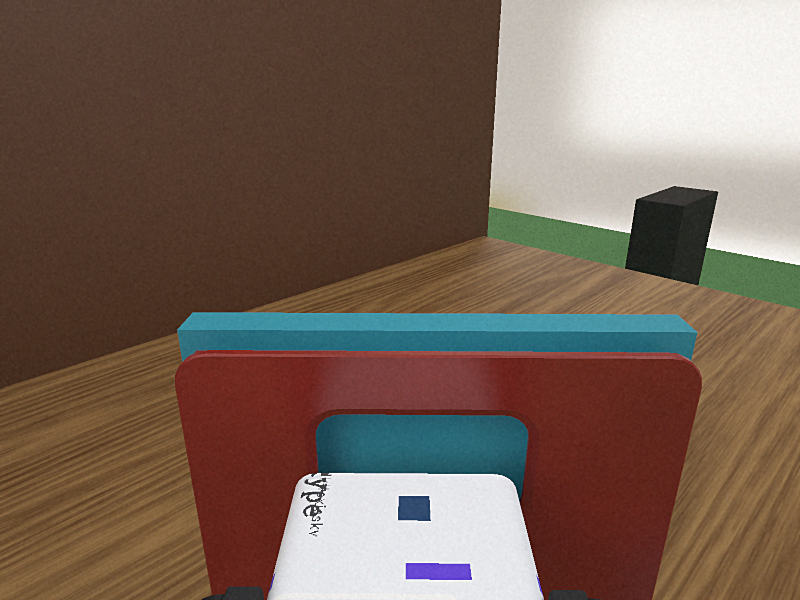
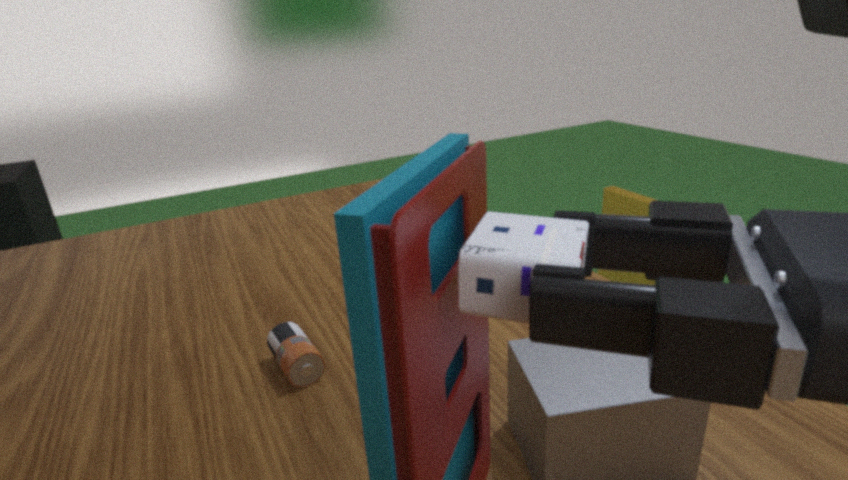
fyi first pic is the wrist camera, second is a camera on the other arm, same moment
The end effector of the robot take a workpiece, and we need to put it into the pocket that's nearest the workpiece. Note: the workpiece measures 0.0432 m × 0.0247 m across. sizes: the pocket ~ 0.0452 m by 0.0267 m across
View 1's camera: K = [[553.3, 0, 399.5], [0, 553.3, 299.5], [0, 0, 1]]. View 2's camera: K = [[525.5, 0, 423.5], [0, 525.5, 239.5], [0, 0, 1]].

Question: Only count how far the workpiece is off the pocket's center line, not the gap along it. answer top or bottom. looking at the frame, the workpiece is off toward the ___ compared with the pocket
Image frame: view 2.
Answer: bottom

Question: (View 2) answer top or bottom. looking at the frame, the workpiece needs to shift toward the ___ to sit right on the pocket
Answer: top

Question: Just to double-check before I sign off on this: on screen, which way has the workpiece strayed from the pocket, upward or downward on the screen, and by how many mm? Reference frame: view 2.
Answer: Downward, 5.5 mm

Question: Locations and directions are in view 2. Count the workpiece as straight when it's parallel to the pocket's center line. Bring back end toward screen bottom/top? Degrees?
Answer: Toward screen top, 1.8°

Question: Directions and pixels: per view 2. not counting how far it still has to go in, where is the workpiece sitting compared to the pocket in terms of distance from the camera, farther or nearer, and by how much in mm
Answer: nearer, 1.1 mm

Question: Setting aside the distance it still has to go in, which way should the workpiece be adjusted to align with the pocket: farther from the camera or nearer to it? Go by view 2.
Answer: Farther

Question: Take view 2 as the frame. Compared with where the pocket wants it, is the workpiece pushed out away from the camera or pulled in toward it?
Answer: Pulled in
